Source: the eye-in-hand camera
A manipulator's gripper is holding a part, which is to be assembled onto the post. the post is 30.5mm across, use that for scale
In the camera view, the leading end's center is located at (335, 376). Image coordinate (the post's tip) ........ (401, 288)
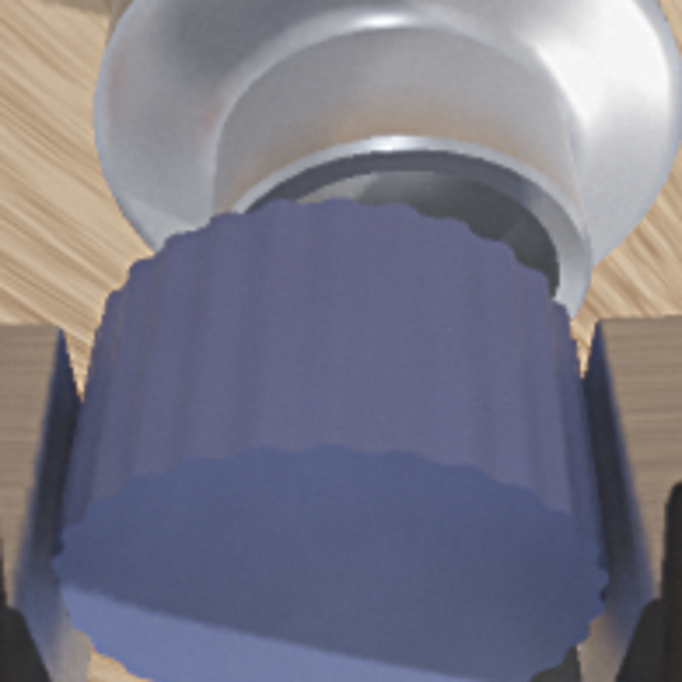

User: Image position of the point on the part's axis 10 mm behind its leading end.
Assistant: (332, 487)
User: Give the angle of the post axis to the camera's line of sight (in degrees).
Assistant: 48°
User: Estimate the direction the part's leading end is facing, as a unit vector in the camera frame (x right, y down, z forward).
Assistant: [0.01, -0.64, 0.77]
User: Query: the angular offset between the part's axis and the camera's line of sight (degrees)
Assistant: 50°
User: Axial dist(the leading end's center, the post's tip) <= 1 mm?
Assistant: No
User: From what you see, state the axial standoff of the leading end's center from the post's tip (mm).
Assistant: 8.6 mm
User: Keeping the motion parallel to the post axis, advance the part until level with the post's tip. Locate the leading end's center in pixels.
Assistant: (333, 289)
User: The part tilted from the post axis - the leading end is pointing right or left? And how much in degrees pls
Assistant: Right, 2°
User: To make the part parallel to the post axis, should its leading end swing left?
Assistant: Yes
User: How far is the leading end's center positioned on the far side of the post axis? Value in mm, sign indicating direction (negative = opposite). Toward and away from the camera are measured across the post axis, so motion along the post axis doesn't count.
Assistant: -0.2
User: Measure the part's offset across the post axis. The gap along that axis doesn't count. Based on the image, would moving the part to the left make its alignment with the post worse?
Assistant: Yes
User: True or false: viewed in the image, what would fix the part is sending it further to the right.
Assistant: True
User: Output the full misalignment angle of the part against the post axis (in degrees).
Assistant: 2°
